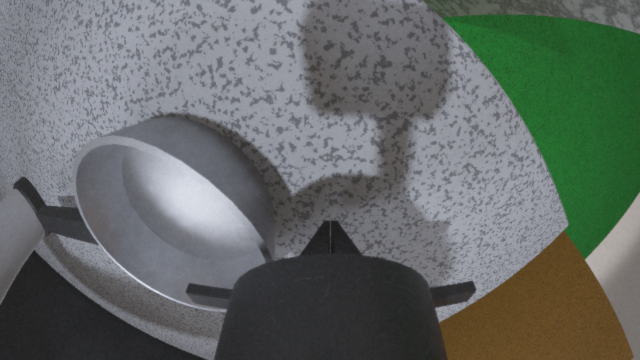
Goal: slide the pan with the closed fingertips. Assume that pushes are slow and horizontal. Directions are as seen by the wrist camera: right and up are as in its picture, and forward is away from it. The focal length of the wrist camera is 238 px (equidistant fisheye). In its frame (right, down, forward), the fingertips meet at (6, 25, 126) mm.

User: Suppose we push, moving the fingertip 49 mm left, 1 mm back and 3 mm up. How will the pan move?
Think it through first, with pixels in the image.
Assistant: The push goes from (330, 225) to (240, 218).
In the image, it goes mostly left.
The center of mass is at (162, 217). Projected to the push's height, it's at (167, 210).
The push's line passes through the center of mass.
Pushing left, through the center of mass, slides it with almost no turn.
Answer: It slides along with almost no turn.

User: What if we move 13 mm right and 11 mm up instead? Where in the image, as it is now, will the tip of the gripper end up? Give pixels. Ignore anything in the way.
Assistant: (354, 205)
